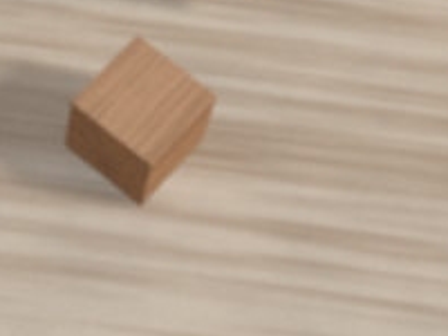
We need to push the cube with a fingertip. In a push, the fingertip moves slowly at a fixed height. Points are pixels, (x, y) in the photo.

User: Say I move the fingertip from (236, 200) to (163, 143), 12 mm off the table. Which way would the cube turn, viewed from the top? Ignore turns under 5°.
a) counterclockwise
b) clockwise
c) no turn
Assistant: c
